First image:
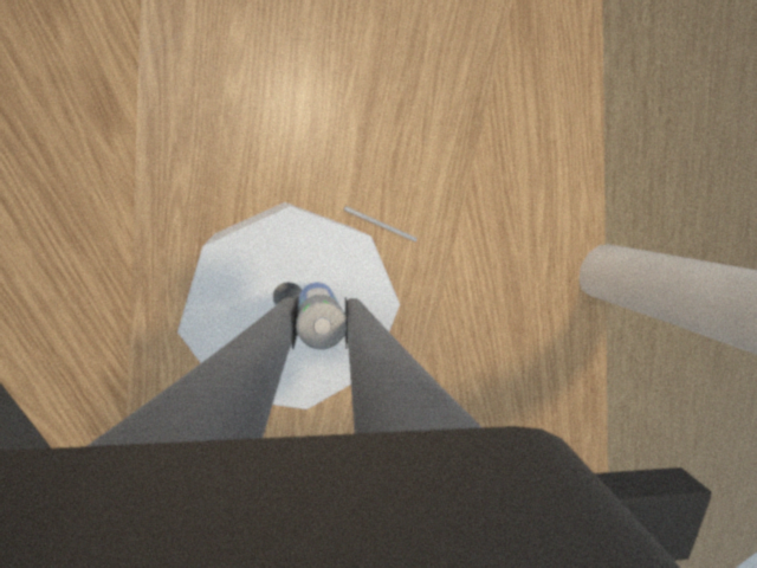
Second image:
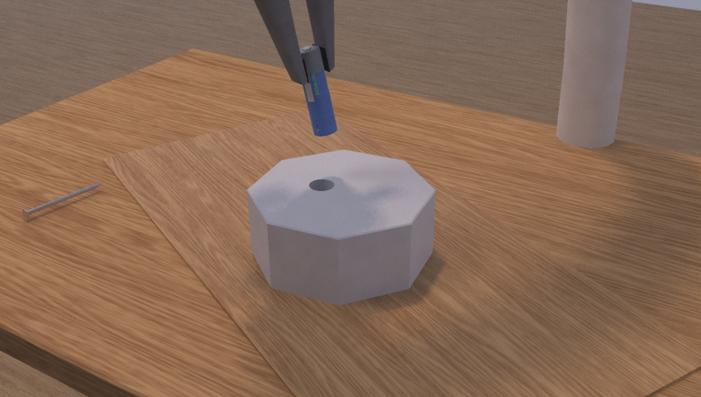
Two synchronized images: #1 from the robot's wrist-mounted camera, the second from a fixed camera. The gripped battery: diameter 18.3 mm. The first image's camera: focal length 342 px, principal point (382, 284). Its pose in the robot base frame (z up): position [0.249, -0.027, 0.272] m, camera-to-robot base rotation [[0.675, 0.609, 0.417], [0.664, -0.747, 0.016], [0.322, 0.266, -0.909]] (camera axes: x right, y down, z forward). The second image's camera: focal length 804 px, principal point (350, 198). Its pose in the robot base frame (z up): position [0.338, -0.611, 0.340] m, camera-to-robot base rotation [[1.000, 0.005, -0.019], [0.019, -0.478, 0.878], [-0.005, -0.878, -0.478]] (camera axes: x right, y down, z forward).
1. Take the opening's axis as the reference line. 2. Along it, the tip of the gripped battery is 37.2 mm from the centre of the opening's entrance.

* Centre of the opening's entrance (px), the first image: (288, 296)
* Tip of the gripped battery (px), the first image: (317, 298)
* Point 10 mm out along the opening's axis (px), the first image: (289, 301)
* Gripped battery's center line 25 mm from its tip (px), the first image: (318, 306)
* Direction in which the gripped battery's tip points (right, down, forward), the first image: [-0.21, -0.11, 0.97]
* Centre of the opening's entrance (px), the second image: (321, 185)
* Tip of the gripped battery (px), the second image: (325, 131)
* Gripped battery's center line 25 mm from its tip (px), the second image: (318, 100)
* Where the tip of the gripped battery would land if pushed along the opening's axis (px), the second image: (326, 175)
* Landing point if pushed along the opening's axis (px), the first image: (308, 281)
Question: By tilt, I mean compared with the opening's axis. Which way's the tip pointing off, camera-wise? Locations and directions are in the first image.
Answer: Away from the camera.
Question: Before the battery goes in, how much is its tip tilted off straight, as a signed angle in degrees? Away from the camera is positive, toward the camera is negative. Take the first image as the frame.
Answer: +11°
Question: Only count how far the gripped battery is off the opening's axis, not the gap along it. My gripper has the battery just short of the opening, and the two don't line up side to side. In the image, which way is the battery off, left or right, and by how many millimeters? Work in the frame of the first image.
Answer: Right, 15 mm
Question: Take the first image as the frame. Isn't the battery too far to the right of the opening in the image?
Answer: Yes
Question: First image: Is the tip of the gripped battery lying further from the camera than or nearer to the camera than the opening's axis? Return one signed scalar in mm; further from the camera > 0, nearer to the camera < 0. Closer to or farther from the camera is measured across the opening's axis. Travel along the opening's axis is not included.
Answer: -5
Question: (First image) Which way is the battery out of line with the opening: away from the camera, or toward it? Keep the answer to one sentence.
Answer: It is out of line toward the camera.
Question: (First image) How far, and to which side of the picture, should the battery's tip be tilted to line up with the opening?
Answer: 4° to the left
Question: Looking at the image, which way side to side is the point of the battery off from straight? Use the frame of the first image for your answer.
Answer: Right
